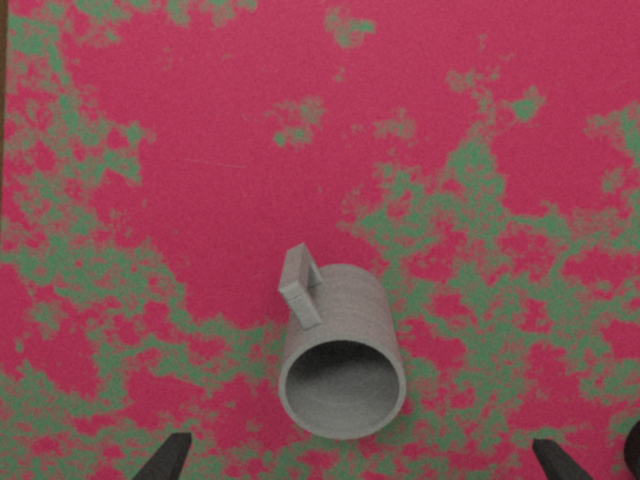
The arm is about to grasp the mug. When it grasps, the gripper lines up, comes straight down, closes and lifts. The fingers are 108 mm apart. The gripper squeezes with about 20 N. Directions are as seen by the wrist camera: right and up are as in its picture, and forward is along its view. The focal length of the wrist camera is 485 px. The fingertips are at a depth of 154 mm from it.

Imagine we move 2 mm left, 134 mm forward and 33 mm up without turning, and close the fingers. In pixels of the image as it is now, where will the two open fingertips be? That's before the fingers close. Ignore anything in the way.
[248, 289] and [430, 291]

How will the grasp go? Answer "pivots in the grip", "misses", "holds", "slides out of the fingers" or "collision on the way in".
holds

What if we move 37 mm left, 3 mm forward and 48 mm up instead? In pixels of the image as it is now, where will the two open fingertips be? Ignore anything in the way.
[79, 284] and [412, 288]

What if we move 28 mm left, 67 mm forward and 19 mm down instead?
[168, 419] and [405, 423]

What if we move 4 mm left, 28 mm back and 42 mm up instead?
[148, 320] and [565, 326]
